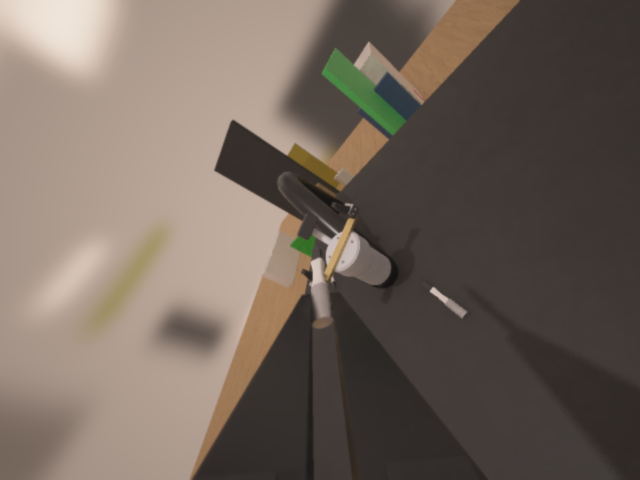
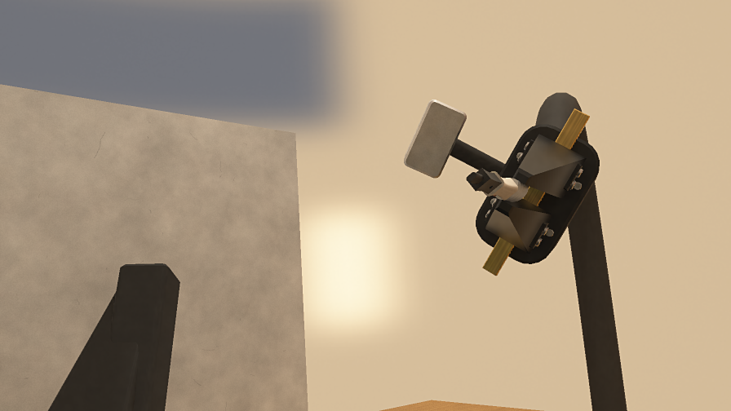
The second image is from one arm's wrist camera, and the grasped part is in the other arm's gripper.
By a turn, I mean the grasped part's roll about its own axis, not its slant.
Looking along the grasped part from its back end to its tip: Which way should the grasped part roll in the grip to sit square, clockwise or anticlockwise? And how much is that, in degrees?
clockwise, 21.4 degrees
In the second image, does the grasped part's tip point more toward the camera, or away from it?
toward
